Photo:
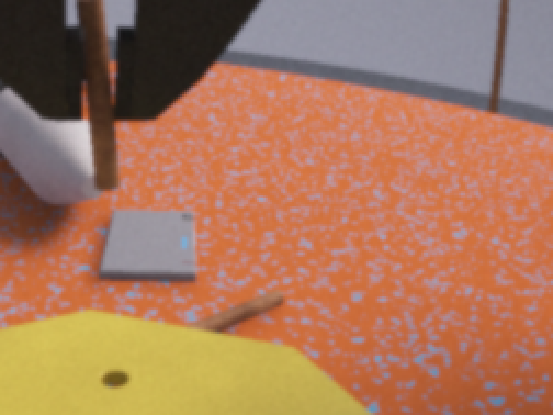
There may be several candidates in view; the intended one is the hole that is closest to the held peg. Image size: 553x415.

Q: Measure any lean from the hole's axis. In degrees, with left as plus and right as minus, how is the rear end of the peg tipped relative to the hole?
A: +4°
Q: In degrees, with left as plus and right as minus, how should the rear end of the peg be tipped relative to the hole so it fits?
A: -4°
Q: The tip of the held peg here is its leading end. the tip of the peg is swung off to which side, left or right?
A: right
